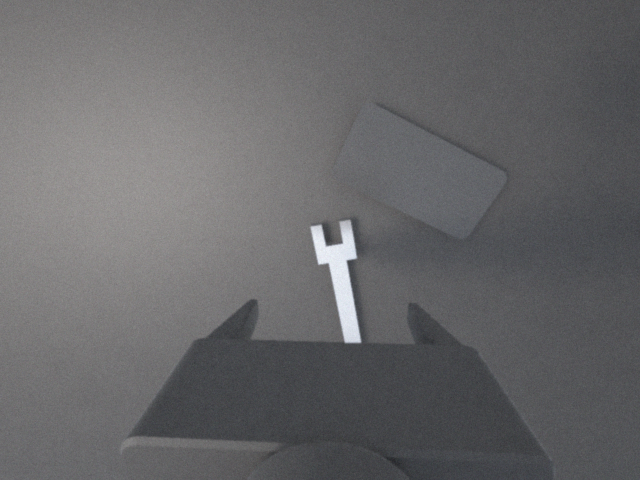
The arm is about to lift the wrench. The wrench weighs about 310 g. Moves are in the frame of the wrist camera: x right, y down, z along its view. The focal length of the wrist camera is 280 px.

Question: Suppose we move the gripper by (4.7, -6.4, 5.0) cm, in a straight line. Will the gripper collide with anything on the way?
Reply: No.
